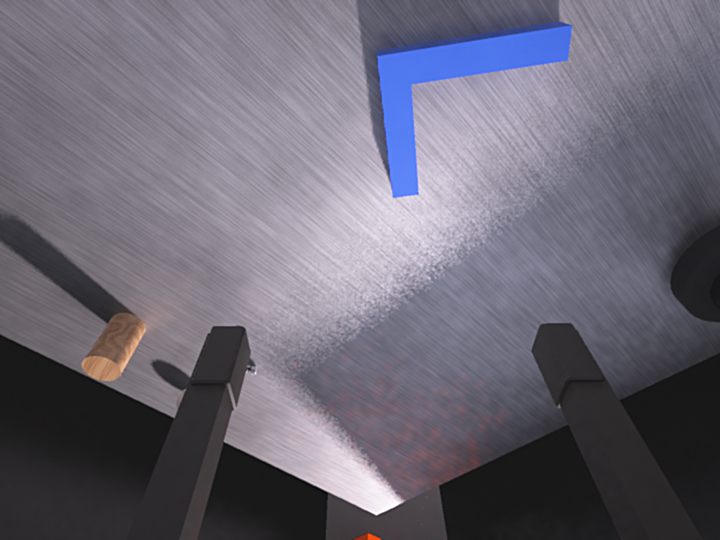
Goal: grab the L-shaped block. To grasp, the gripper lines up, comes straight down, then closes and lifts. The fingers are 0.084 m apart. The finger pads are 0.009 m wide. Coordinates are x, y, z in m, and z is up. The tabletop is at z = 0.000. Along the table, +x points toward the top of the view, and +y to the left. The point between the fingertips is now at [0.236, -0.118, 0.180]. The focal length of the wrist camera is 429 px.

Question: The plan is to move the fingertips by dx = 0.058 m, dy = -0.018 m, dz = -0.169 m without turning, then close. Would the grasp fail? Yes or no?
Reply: Yes

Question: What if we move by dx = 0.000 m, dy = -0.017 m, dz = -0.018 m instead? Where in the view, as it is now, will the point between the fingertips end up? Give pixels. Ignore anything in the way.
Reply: [439, 298]

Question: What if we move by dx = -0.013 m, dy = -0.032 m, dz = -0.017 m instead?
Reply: [479, 329]

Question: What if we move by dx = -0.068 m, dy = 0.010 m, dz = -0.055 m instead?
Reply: [357, 358]

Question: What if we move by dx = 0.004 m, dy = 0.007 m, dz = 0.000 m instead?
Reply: [368, 329]
